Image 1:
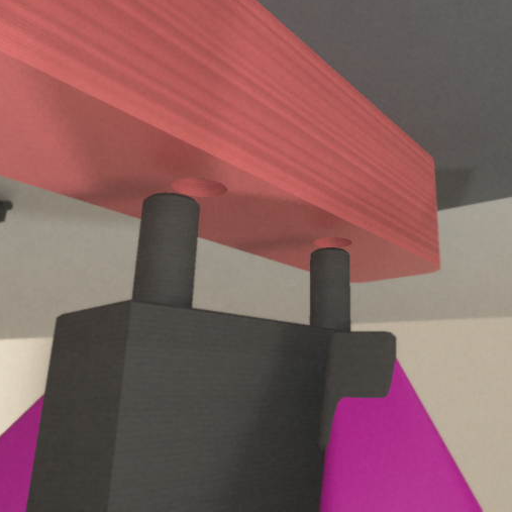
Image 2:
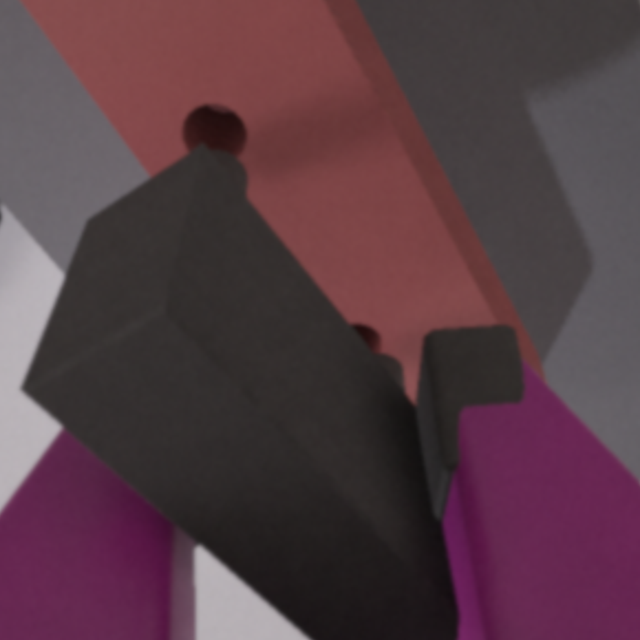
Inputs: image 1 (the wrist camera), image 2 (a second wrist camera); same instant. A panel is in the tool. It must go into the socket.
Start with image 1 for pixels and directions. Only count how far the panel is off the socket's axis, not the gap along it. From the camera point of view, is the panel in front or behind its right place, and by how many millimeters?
In front, 2.6 mm
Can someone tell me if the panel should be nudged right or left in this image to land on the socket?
It should be nudged right.
